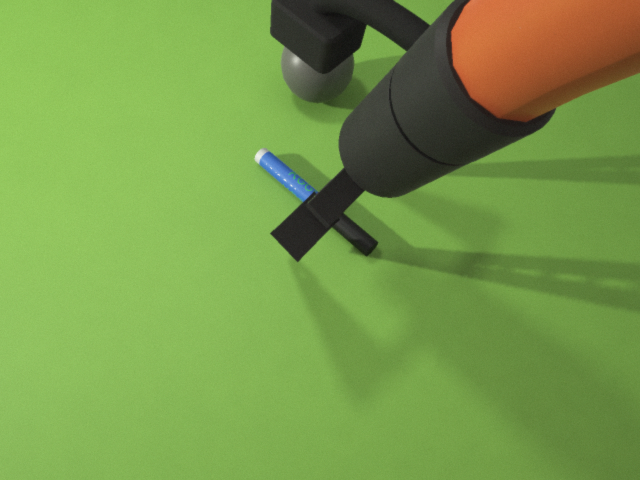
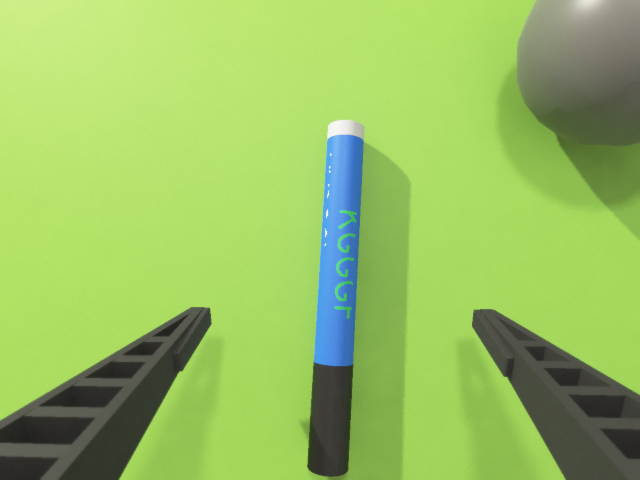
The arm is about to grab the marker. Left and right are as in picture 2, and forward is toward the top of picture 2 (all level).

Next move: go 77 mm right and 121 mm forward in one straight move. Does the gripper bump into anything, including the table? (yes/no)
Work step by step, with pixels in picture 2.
Path of the gripper's tip: (339, 316) to (529, 9)
Height above the table: 26 mm to 26 mm
After 75 mm, a finger hits the ball at (592, 140).
Answer: yes
